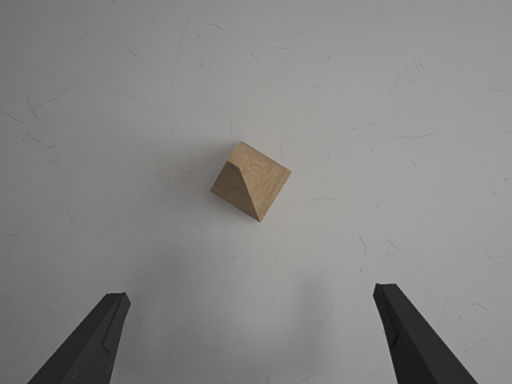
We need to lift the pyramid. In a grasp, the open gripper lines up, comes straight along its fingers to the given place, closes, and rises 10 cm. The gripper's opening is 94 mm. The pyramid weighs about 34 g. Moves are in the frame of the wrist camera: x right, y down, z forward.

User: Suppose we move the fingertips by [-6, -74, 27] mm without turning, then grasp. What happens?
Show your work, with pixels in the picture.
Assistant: Open fingertips: [140, 122] and [339, 111]
Their height above the table: 65 mm
Way in: clear.
The fingers overlap it by 34 mm from their tips.
Width at the pads: 12 mm
Once gripped, the pads press on it about 20° from head-on.
Weight: about 34 g
Center of mass: [248, 176]
The pads can hold that.
Answer: It's held firmly, and lifts cleanly.

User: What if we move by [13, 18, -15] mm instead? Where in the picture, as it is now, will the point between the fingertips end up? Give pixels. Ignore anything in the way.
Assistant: [287, 361]

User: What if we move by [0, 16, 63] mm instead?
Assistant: [251, 284]
